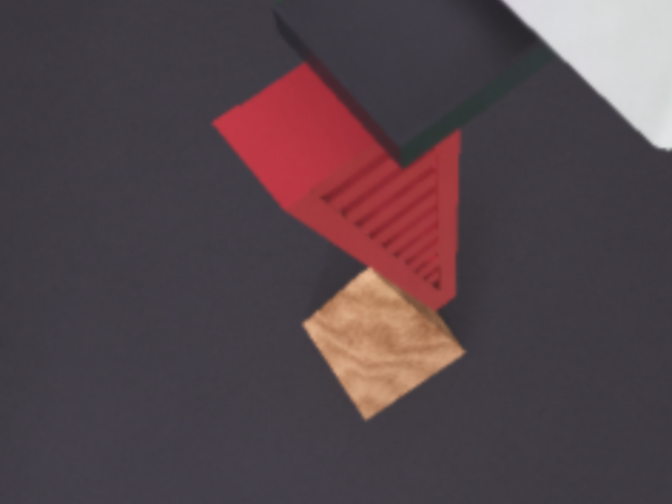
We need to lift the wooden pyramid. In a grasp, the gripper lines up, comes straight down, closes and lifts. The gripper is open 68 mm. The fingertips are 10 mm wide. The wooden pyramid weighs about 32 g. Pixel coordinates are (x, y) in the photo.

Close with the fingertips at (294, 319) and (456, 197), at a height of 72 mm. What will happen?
The fingers miss it, and close on air.
